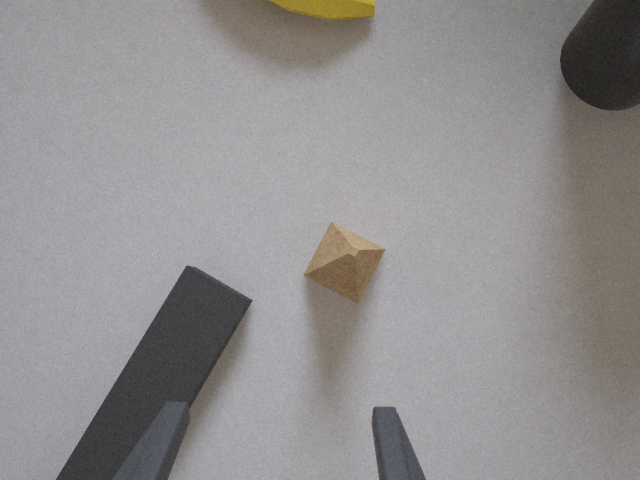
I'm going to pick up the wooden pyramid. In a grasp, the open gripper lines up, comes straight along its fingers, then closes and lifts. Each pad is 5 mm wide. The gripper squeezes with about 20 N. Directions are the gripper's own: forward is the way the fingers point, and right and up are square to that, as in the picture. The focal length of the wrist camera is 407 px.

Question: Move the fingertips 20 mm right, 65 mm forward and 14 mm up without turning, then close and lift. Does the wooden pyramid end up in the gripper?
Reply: No.
